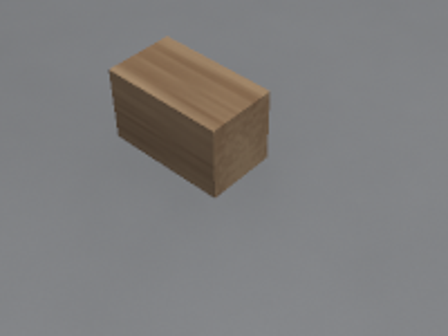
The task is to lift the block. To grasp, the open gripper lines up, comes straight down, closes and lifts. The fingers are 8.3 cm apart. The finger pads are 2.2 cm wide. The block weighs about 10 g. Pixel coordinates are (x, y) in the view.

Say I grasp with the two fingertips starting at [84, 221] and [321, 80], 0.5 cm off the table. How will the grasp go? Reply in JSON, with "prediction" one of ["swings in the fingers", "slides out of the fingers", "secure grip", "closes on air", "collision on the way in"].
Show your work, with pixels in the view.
Way in: clear.
The fingers overlap it by 1.7 cm from their tips.
Width at the pads: 2.2 cm
Once gripped, the pads press on it head-on.
Weight: about 10 g
Center of mass: [190, 114], 0.9 cm horizontally from the middle of where it's gripped
The pads can hold that.
Answer: {"prediction": "secure grip"}
